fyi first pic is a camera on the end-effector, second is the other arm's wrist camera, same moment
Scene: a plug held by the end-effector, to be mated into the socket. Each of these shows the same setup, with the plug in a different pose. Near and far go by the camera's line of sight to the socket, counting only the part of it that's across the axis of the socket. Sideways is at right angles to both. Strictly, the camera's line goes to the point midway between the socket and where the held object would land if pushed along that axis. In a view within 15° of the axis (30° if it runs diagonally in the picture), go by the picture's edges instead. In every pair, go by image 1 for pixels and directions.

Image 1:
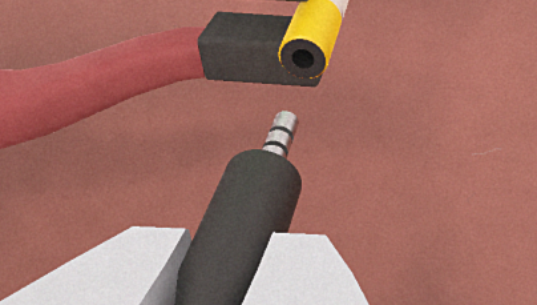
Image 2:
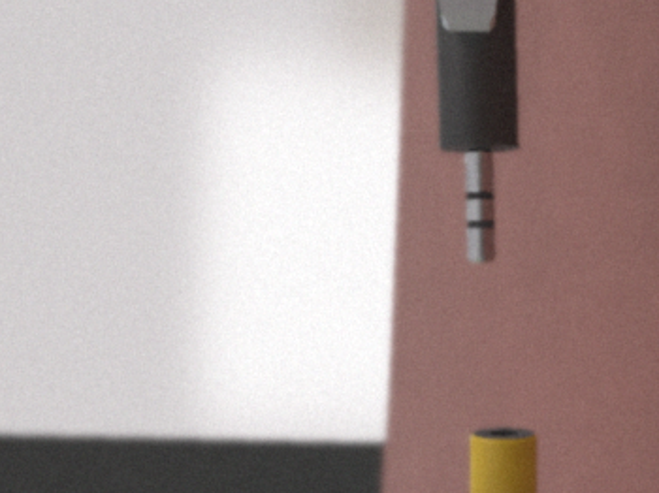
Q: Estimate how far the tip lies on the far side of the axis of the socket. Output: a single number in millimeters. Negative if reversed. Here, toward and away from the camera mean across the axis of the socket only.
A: -3.3

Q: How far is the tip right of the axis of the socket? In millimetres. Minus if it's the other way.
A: +1.0

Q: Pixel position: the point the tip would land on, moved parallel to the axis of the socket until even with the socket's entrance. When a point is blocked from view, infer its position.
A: [314, 45]

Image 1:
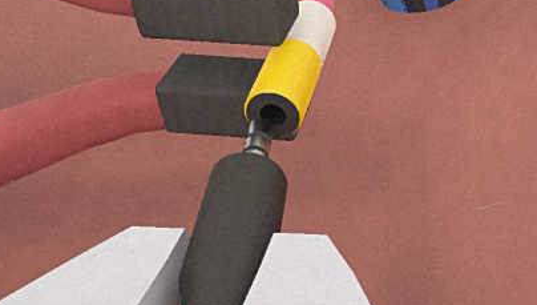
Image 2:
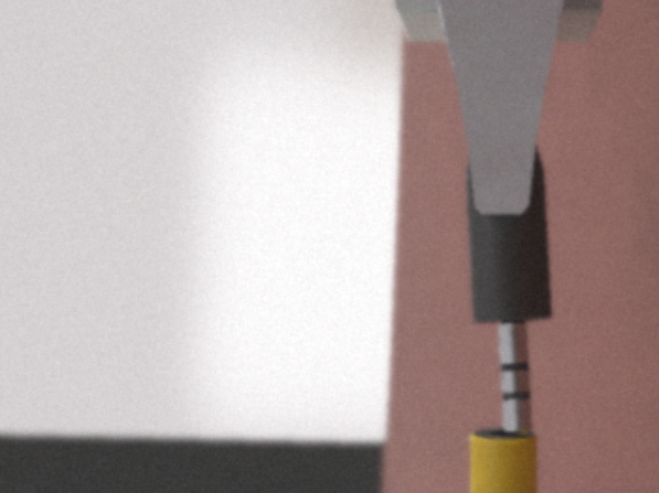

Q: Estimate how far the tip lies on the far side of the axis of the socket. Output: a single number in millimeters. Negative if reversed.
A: +2.4

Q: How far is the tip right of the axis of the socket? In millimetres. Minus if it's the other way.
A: -0.8

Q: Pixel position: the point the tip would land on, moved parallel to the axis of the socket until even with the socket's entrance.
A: [262, 124]

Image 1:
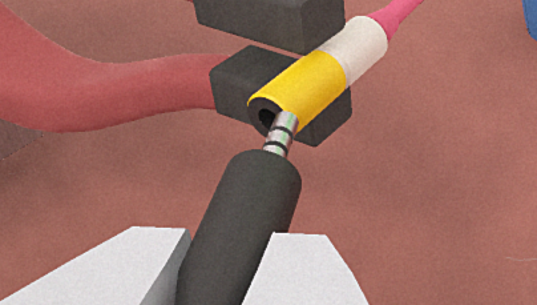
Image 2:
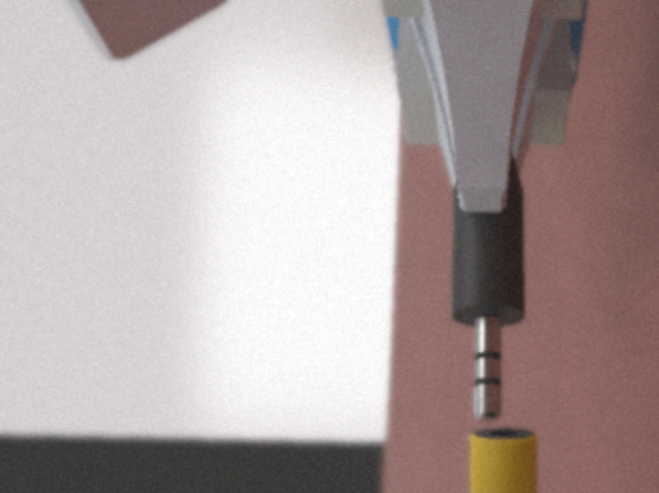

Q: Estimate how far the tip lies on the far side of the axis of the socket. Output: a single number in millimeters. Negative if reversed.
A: -4.4

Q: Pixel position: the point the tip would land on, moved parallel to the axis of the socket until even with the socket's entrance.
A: [291, 115]
